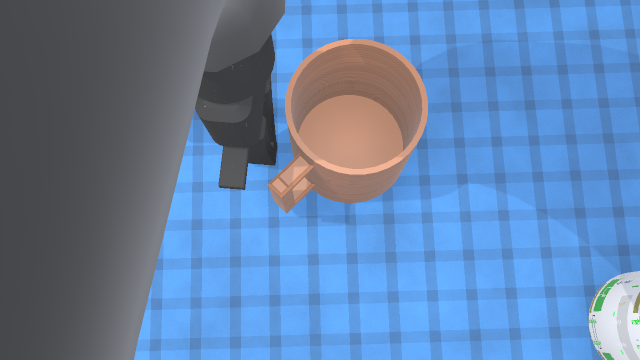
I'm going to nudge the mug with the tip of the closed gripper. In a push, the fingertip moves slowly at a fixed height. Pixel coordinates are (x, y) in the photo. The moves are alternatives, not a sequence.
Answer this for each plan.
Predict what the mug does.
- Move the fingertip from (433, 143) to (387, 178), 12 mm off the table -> It slides, and turns clockwise by about 20° (seen from above).
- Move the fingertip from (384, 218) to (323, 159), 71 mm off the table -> It slides, and turns clockwise by about 25° (seen from above).
